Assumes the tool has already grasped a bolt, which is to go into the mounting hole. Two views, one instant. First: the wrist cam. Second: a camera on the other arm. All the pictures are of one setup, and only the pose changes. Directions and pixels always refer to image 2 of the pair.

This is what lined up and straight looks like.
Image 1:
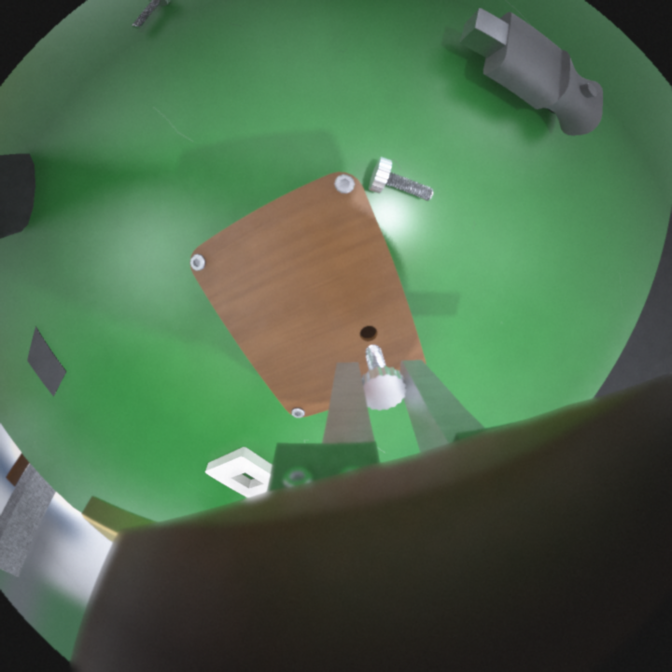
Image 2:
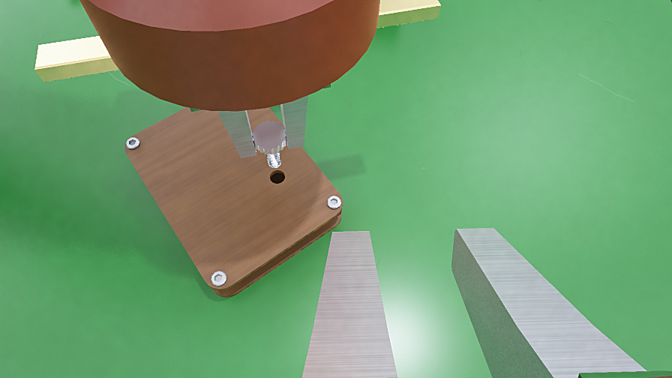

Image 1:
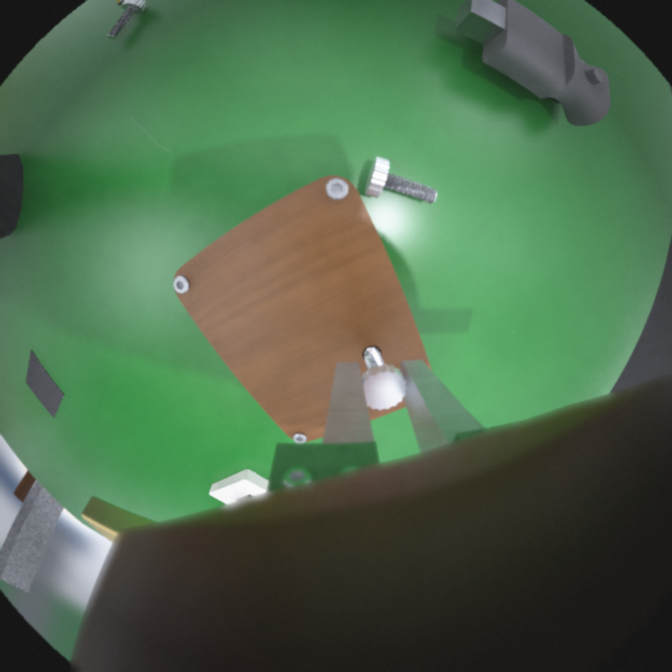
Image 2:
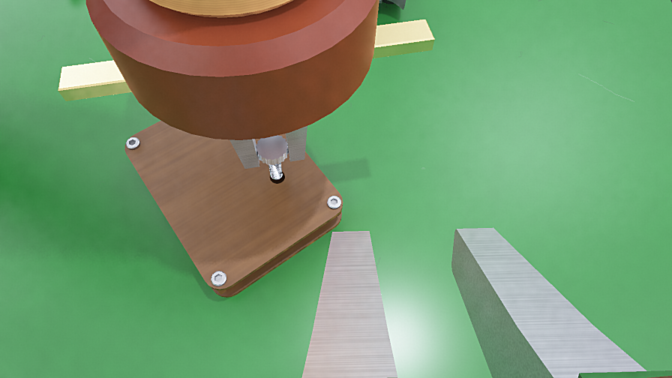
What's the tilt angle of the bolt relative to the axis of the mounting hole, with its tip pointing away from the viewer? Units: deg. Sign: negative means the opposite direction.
-3
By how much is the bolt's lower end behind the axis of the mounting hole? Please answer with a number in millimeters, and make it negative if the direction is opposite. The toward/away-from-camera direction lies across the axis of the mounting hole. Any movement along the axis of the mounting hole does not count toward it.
0.7
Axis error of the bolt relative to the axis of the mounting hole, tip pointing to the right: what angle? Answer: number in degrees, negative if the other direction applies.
-1
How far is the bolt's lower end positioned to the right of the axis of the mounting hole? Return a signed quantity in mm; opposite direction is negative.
-0.3

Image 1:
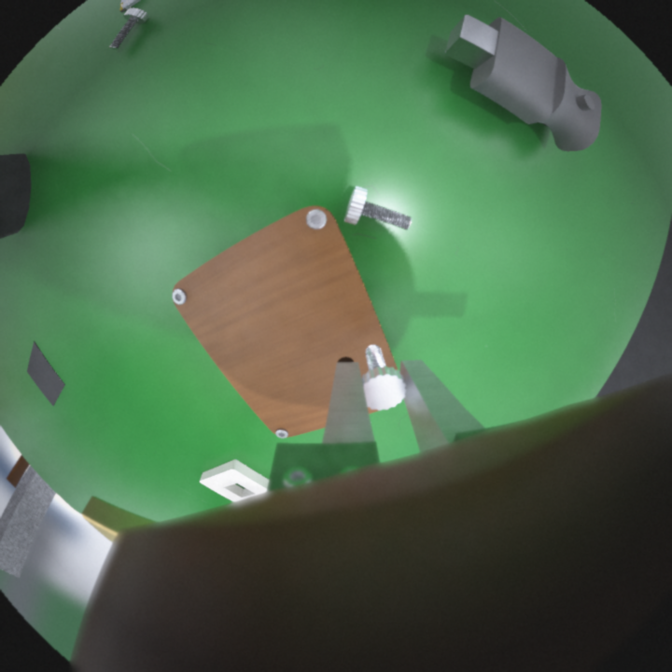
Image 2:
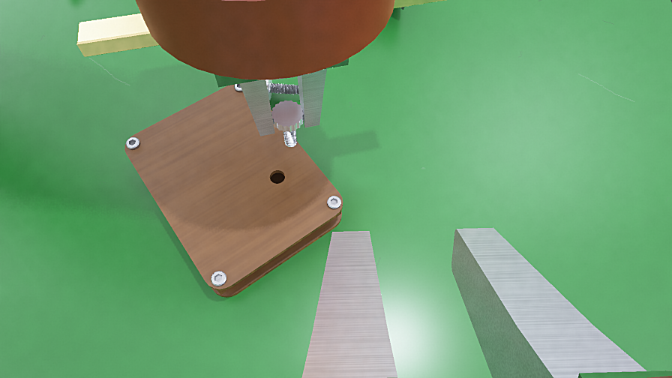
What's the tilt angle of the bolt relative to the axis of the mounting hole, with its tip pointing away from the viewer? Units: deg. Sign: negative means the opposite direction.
0
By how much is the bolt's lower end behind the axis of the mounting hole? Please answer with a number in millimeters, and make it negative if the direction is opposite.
12.8
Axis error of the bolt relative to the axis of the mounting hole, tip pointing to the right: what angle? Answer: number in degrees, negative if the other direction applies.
0
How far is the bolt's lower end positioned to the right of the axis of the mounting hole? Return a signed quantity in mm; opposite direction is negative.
9.1
